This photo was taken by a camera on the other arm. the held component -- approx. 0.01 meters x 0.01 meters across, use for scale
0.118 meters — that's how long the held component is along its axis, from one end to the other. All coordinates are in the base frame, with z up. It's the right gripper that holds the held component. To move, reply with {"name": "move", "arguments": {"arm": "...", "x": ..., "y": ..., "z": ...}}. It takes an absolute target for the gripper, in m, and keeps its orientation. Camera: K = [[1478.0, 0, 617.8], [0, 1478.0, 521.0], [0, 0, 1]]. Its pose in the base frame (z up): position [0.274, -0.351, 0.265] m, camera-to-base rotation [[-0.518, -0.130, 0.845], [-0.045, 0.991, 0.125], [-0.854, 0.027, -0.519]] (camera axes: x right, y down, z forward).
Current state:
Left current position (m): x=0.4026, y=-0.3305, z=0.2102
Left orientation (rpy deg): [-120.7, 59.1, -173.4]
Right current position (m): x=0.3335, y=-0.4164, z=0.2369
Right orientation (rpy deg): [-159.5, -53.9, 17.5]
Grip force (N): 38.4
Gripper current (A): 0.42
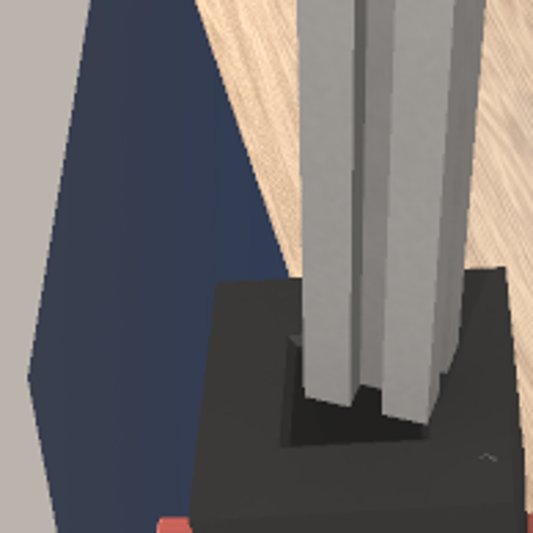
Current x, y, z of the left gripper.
x=0.4026, y=-0.3305, z=0.2102
